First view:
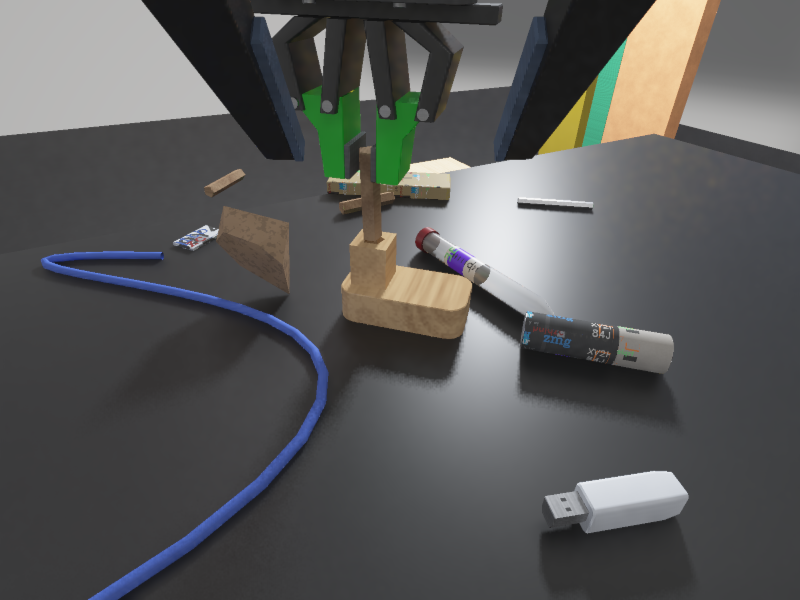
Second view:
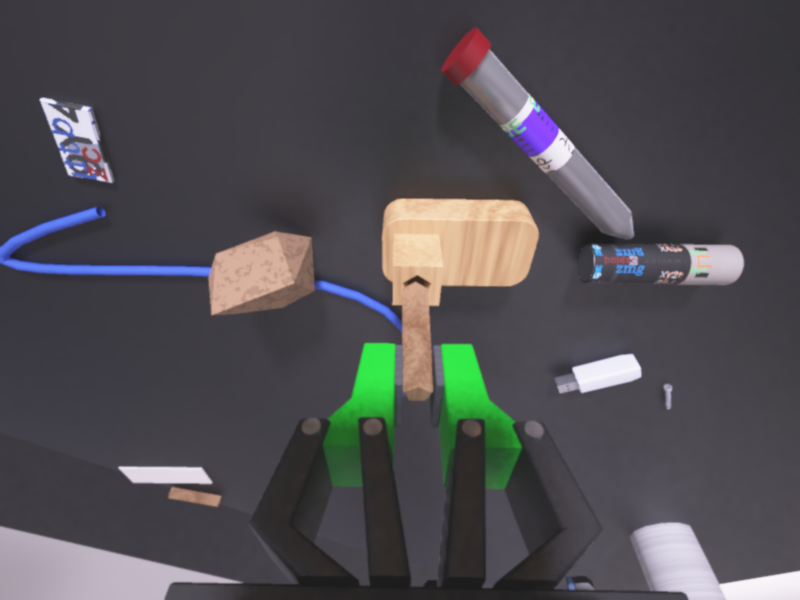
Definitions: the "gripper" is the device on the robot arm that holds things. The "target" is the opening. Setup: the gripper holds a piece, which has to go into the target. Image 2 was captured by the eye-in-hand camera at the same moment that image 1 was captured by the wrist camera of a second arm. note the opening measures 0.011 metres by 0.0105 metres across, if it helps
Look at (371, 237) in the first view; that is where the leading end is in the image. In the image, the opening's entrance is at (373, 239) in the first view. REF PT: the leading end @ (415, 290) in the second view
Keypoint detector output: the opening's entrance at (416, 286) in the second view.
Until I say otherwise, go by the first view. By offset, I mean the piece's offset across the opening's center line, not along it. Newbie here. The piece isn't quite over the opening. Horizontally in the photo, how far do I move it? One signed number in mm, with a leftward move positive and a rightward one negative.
-0.9 mm

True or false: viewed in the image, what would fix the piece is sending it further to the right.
True

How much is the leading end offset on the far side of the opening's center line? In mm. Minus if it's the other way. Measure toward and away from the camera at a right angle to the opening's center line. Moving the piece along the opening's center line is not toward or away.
-0.5

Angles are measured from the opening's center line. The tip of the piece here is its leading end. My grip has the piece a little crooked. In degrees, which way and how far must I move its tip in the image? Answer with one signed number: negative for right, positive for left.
2°

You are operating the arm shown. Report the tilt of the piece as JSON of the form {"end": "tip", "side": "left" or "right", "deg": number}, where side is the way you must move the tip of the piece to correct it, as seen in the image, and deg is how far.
{"end": "tip", "side": "left", "deg": 2}

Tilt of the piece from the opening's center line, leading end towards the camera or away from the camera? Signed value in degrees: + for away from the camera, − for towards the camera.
6

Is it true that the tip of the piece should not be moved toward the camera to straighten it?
No

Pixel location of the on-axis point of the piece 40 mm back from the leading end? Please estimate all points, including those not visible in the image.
(368, 160)

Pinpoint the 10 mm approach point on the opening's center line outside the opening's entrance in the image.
(373, 220)

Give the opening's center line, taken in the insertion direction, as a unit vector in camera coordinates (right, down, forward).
[-0.03, 0.83, 0.56]

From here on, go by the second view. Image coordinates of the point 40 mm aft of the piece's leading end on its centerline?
(417, 380)

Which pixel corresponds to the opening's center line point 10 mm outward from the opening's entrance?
(417, 303)

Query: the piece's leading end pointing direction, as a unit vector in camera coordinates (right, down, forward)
[0.01, -0.73, 0.68]

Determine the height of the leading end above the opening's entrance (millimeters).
1.4 mm

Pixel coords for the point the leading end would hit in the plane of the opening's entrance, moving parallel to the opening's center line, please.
(414, 288)

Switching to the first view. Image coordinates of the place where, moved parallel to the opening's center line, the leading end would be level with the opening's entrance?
(371, 239)
